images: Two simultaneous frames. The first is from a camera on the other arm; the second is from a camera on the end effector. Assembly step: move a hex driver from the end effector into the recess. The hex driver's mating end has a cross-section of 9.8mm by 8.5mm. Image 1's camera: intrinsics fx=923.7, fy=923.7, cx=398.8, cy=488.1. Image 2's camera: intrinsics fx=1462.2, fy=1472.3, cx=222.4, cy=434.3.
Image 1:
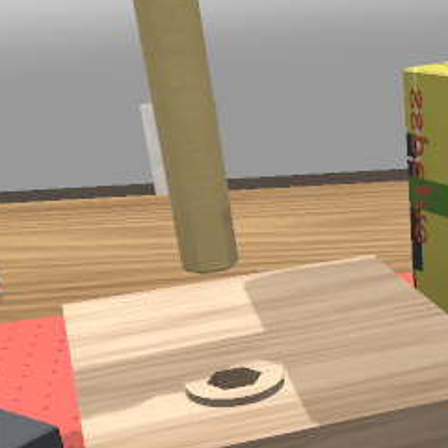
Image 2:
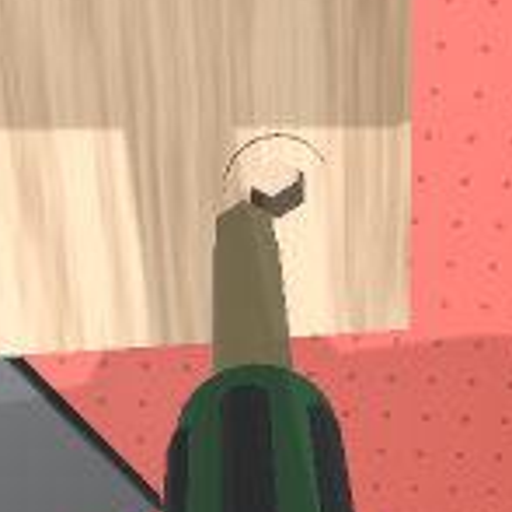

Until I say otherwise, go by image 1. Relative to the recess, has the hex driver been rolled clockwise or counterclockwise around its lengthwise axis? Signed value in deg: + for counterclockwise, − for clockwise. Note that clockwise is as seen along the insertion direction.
0
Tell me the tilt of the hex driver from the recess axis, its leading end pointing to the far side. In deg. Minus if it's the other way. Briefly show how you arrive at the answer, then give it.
If it were straight, the hex driver would be seen about 74° from end-on
It's seen about 77° from end-on
Its rear end leans 77 - 74 = 3° to the far side, so its leading end points to the near side
Answer: -3
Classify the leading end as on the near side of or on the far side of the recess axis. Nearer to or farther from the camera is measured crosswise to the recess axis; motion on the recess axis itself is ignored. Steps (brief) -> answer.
Image 1: leading end at (211, 267), recess at (234, 378)
Image 2: leading end at (245, 229), recess at (277, 189)
Let g be the gap along the axis, d the offset away from image 1's camera, and s the offset to the right in image 1
s ≈ -0.9 mm
In image 1 it looks 19.4 mm out along the axis: 0.92 g + 0.39 d = 19.4
In image 2 it looks -6.4 mm across the axis (right is positive): -0.93 d + 0.37 s = -6.4
Solving: g = 18.3 mm, d = 6.5 mm
Answer: far side
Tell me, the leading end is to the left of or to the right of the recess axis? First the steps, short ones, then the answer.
Leading end at (211, 267), recess at (234, 378)
Gap along the axis ≈ 18.3 mm
Pushed straight in, it lands at (227, 364)
Its miss has a component of 5.0 px left
Scale that way ≈ 5.59 px/mm
Offset = 5.0 / 5.59 = 0.9 mm
Answer: left
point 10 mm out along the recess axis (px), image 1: (225, 324)
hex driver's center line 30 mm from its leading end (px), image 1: (179, 80)
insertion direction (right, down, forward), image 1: [0.05, 0.86, 0.51]
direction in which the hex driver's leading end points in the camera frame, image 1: [0.07, 0.88, 0.47]
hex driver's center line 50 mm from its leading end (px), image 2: (253, 369)
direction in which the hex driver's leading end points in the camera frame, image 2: [-0.01, -0.46, 0.89]
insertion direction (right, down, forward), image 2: [-0.06, -0.46, 0.89]
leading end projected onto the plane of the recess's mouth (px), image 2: (237, 191)
